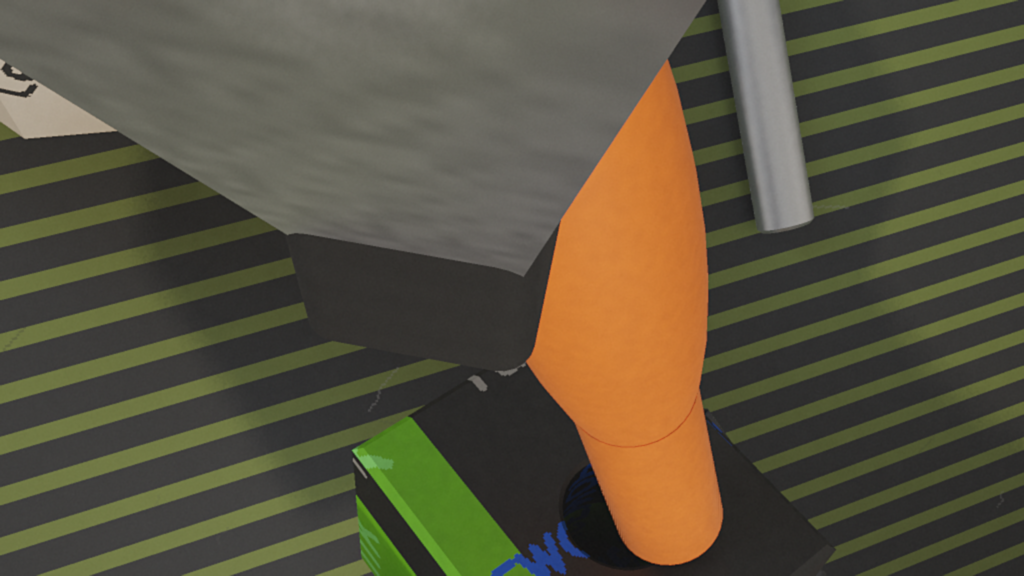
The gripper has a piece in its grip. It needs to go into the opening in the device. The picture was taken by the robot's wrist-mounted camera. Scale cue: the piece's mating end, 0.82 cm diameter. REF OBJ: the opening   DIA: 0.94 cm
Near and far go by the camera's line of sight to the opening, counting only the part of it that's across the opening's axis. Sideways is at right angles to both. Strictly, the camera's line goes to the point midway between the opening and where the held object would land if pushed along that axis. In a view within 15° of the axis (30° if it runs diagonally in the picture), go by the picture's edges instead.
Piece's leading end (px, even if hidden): (669, 515)
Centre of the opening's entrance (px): (622, 508)
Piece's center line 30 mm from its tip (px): (605, 297)
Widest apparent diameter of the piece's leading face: 101 px
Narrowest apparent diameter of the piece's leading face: 94 px
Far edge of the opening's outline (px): (642, 461)
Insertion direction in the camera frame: [-0.08, 0.59, 0.80]
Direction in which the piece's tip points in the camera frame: [0.23, 0.57, 0.79]
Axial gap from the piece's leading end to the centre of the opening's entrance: 1.3 mm
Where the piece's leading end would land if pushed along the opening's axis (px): (665, 522)
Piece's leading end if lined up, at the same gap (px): (625, 501)
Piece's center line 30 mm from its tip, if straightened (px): (774, 282)
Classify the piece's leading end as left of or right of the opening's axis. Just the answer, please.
Right
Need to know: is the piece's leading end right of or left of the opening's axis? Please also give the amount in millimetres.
Right, 3.5 mm
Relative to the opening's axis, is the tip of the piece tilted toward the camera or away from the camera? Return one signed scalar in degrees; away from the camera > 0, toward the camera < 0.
8
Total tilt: 18°
